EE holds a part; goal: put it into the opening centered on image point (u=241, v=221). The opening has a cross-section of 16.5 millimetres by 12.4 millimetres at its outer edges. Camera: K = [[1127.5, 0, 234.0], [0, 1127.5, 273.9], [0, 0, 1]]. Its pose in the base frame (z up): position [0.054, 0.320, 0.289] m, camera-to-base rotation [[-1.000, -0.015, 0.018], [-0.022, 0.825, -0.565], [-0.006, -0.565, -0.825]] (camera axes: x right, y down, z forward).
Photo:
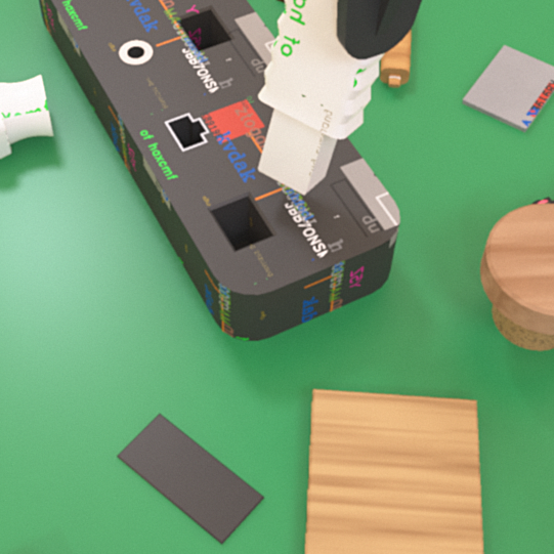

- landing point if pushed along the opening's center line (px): [289, 194]
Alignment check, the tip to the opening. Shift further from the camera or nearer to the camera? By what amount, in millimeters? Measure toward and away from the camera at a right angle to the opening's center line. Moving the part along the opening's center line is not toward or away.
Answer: nearer, 10.3 mm
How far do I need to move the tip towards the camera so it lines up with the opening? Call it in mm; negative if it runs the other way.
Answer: +10.3
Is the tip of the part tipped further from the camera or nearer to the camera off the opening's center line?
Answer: nearer
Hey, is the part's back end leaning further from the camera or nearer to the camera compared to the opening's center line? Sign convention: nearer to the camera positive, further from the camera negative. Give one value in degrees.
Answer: -16
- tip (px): [291, 174]
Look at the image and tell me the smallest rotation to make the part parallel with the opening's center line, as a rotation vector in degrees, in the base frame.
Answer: [-15, 12, 0]
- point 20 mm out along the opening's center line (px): [241, 177]
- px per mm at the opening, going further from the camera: 2.7
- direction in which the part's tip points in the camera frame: [-0.21, 0.75, 0.63]
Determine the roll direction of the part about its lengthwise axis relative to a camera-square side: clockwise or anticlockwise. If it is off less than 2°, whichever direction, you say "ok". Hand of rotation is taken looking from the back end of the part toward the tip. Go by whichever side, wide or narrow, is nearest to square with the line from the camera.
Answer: clockwise
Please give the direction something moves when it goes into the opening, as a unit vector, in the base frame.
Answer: [0.00, 0.00, -1.00]
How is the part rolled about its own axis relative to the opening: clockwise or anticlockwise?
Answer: anticlockwise
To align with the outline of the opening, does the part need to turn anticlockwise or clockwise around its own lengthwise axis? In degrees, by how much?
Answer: clockwise, 30°
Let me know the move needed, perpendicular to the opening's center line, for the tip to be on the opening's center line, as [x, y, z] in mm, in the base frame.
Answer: [14.1, 10.1, 0.0]
